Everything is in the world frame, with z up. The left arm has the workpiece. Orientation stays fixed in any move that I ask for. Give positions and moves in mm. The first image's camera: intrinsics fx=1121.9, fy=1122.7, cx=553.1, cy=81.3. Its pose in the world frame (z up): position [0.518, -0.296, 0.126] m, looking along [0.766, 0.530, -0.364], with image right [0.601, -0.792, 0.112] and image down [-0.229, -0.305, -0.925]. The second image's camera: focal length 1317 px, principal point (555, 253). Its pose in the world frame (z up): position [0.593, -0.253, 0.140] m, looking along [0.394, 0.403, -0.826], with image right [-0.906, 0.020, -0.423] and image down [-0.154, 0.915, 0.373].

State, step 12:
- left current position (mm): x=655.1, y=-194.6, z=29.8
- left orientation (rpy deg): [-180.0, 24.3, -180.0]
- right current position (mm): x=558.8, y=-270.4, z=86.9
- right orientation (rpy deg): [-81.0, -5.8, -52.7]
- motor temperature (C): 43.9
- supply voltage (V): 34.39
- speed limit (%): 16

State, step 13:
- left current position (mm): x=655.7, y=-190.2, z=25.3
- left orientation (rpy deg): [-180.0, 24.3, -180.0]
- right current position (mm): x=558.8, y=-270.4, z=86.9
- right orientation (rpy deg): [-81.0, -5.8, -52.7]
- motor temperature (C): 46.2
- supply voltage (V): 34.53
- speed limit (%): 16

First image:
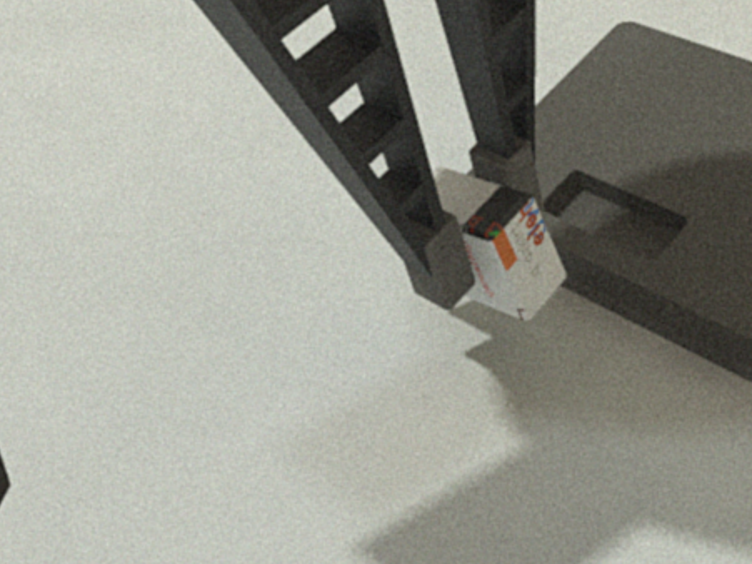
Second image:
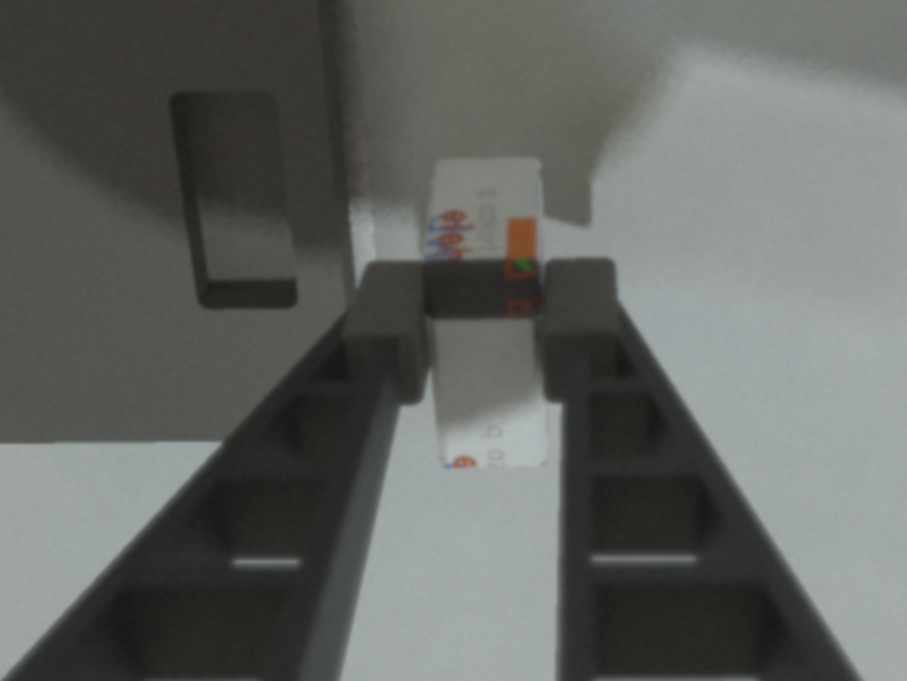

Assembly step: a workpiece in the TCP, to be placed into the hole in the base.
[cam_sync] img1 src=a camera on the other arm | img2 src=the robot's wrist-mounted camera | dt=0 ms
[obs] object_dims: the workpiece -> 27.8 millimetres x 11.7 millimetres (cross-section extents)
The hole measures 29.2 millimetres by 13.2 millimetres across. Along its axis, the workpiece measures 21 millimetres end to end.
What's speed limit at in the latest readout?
16%
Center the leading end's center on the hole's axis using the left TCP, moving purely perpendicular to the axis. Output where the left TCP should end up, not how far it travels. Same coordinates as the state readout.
x=685.7, y=-192.2, z=38.8
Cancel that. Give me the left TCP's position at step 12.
x=655.1, y=-194.6, z=29.8
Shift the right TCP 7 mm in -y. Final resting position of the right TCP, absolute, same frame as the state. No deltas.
x=558.8, y=-277.4, z=86.9
